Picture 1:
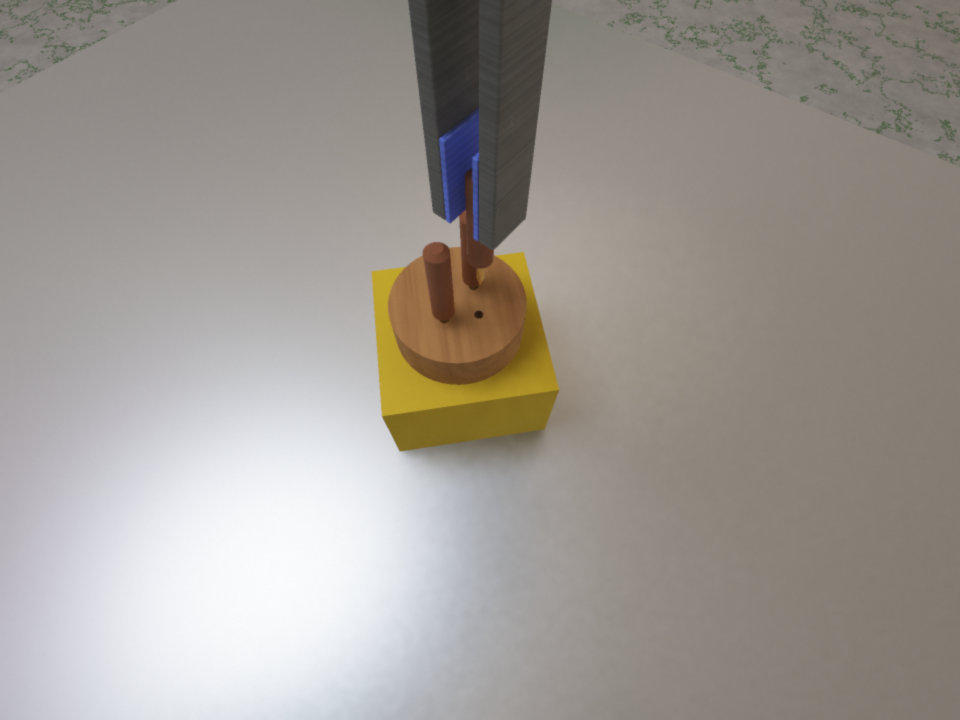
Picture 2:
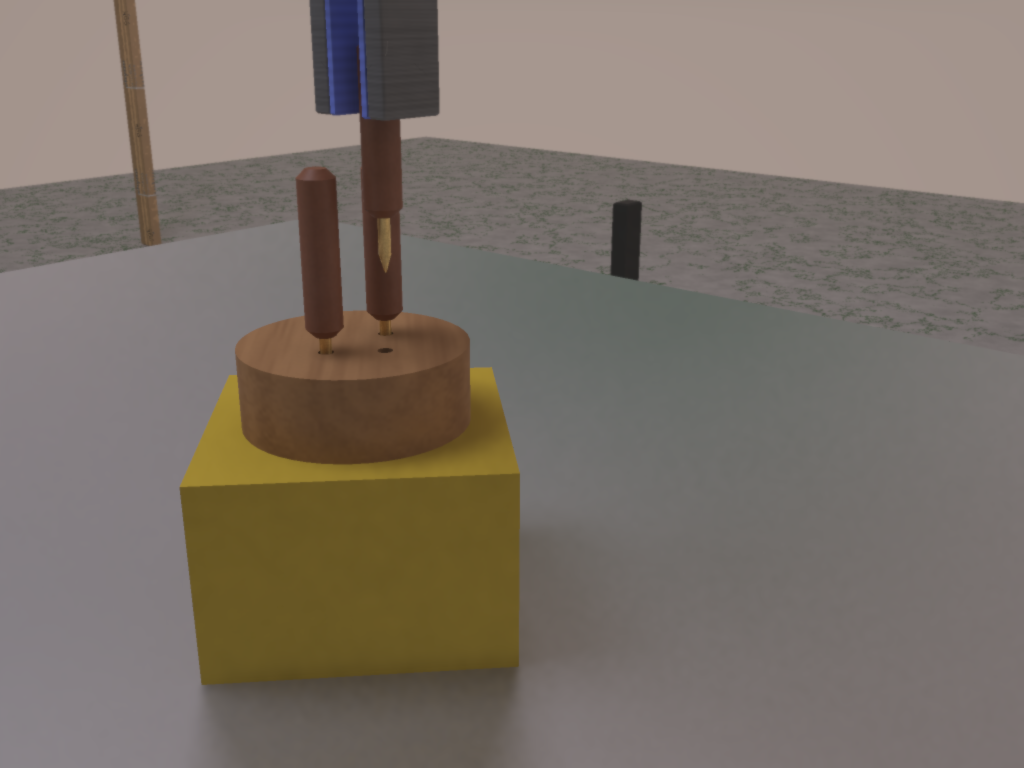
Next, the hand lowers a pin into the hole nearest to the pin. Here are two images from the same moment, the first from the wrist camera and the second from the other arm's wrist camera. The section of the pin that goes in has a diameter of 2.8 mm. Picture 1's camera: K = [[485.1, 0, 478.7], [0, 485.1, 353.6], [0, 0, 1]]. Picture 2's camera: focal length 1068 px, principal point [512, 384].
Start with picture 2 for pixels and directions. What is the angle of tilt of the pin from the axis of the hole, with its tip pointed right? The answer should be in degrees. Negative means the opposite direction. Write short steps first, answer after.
Tip at [385, 272]
30 mm back along its center line: [380, 135]
If it were straight, that would be at [380, 135]
The difference has a component of 0.0 px left
At about 4.7 px/mm, that's 0.0 / 4.7 = 0.0 mm
Its rear end leans asin(0.0 / 30) = 0° that way
So: 0

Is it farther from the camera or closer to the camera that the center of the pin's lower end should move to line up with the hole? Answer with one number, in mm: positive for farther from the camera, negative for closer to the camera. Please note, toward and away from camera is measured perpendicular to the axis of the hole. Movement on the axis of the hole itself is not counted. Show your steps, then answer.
Picture 2: tip at [385, 272], hole at [385, 350]
Picture 1: tip at [480, 284], hole at [478, 314]
Let g be the gap along the axis, d the offset away from picture 2's camera, and s the offset to the right in picture 2
s ≈ 0.8 mm
In picture 2 it looks 17.4 mm out along the axis: 0.95 g + 0.3 d = 17.4
In picture 1 it looks 10.6 mm out along the axis: 0.53 g + 0.83 d + 0.15 s = 10.6
Solving: g = 17.9 mm, d = 1.2 mm
So: -1.2
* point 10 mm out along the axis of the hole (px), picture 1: [478, 299]
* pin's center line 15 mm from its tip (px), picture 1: [480, 257]
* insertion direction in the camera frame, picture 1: [0.00, 0.46, 0.89]
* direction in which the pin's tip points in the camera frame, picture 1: [0.00, 0.46, 0.89]
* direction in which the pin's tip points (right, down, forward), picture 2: [0.00, 0.94, 0.34]
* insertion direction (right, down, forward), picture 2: [0.00, 0.94, 0.34]
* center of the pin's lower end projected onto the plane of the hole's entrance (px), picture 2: [388, 348]
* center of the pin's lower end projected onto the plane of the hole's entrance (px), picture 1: [480, 311]

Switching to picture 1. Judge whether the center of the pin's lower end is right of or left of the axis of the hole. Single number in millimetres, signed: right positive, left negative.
+0.6
